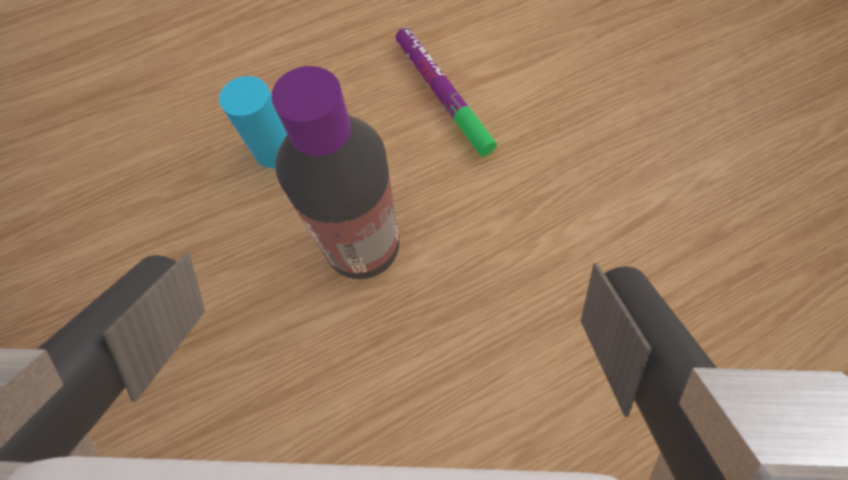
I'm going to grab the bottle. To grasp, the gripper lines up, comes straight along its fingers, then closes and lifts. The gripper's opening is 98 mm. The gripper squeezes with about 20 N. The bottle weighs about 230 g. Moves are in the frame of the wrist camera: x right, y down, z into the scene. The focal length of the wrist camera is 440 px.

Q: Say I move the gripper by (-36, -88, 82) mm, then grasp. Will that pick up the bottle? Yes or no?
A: Yes

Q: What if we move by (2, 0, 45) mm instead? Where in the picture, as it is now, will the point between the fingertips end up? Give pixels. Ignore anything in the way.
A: (406, 274)

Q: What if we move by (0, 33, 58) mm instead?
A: (402, 356)

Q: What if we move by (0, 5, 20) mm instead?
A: (395, 298)

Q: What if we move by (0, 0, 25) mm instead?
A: (396, 279)
